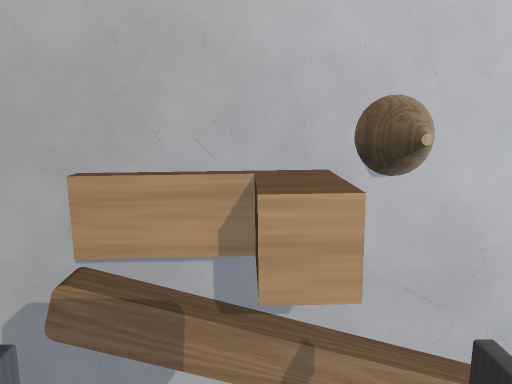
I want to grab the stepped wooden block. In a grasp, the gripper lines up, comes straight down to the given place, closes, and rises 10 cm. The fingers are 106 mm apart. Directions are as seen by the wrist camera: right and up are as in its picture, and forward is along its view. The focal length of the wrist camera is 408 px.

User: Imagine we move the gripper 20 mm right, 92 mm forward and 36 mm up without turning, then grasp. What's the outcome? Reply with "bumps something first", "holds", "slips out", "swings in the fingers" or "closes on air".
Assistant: holds

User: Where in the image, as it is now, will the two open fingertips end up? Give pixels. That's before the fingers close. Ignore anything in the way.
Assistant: (180, 207) and (409, 206)

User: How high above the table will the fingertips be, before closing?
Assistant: 18 mm

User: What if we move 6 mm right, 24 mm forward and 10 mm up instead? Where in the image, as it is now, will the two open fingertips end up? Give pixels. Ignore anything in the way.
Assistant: (88, 303) and (448, 300)

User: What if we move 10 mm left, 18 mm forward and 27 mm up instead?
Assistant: (22, 248) and (400, 246)
